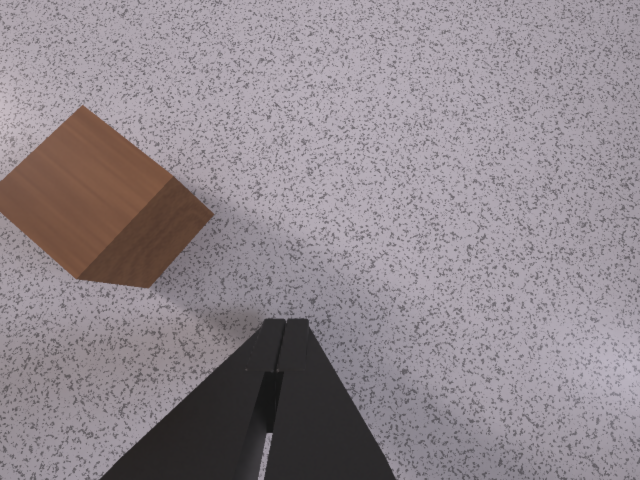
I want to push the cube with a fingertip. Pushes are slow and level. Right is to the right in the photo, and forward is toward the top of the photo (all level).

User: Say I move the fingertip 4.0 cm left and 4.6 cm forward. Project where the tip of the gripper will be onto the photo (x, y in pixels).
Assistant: (179, 210)

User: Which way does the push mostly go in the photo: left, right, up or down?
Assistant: up

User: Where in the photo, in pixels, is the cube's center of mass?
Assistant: (119, 207)

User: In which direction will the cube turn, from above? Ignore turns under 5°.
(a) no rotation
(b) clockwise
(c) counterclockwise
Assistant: c

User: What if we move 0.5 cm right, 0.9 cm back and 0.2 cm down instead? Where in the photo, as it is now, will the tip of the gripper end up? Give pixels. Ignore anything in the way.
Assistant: (302, 371)
